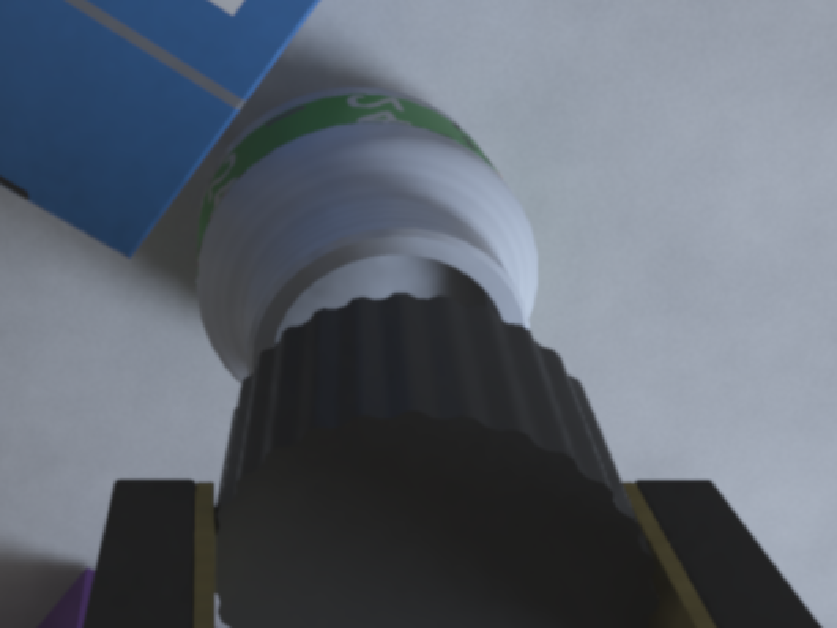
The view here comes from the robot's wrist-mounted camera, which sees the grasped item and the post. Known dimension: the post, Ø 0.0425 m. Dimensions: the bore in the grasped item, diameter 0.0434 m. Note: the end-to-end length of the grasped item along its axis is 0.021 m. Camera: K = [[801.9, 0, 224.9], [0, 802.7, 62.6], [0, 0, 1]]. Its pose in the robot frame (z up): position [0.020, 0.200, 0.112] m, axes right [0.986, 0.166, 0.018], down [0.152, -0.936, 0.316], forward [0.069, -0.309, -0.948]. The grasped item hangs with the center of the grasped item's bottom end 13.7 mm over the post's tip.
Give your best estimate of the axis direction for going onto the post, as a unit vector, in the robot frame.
[0.00, 0.00, -1.00]
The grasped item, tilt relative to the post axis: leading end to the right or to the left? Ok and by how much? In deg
9 deg right
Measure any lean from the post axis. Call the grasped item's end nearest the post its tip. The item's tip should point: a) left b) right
a
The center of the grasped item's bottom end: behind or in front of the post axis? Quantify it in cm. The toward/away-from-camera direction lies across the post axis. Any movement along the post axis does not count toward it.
0.36 cm behind
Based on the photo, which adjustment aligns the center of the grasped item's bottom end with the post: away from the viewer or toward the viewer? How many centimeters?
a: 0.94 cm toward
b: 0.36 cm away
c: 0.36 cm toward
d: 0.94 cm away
c
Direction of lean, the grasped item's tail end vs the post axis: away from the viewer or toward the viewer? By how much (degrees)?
3 deg toward
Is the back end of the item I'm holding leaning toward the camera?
Yes.
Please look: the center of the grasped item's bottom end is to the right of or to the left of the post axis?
left
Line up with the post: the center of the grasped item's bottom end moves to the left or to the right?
right
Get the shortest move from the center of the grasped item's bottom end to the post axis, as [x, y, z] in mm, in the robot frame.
[-0.6, 3.7, 0.0]
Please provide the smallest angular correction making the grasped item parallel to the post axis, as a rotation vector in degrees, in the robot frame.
[-1, 9, 0]
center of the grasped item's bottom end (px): (409, 447)
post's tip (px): (389, 356)
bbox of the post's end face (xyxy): [253, 236, 526, 464]
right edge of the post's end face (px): (523, 319)
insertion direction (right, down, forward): [-0.02, -0.32, 0.95]
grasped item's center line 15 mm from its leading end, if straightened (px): (439, 547)
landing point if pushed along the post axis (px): (387, 377)
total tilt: 9 deg
